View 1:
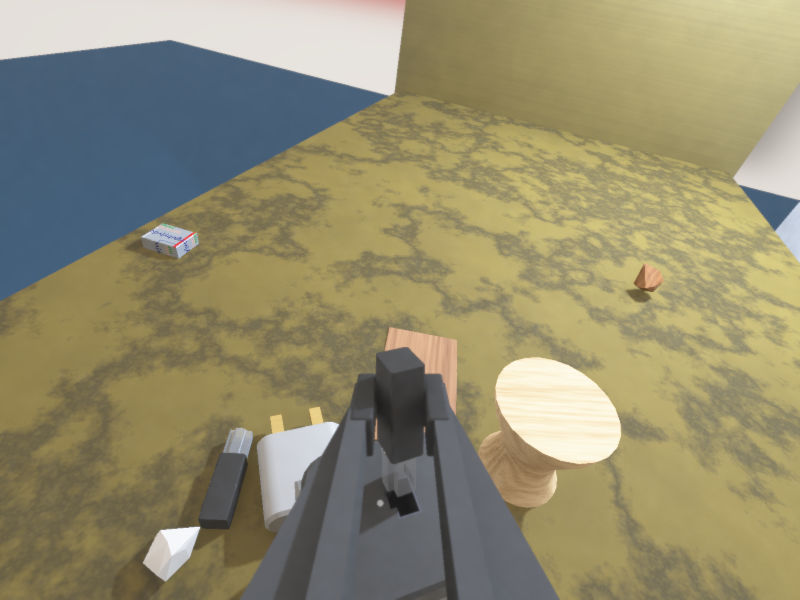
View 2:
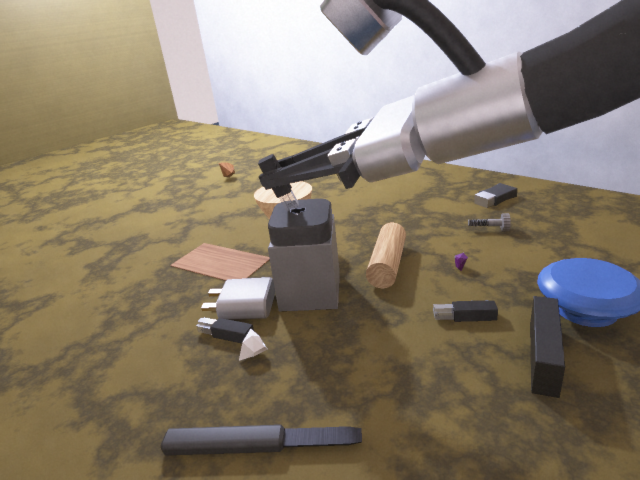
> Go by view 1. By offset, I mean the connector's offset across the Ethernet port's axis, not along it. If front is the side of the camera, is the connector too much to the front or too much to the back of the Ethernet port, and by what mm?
Too much to the back, 2.8 mm.

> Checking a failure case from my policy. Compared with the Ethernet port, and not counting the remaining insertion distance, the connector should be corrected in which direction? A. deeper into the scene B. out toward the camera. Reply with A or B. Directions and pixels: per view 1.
B

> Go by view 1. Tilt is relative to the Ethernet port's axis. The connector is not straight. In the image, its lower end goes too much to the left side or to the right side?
right

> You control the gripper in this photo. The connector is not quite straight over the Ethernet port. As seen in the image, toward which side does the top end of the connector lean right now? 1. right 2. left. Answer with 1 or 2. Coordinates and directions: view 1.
2

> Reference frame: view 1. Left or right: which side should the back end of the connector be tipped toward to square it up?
Right

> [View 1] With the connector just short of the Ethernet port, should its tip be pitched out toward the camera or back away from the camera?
Back away from the camera

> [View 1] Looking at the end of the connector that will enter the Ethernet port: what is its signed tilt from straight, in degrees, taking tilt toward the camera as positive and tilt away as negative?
15°

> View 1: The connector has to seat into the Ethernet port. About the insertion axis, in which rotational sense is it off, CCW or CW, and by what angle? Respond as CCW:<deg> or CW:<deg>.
CCW:3

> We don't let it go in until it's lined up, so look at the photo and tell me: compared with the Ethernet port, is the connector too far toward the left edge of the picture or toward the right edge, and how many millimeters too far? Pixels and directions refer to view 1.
Toward the left edge, 2.7 mm

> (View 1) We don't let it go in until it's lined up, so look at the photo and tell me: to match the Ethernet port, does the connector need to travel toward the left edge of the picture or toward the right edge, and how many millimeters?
Toward the right edge, 2.7 mm

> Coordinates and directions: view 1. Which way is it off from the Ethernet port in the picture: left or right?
Left
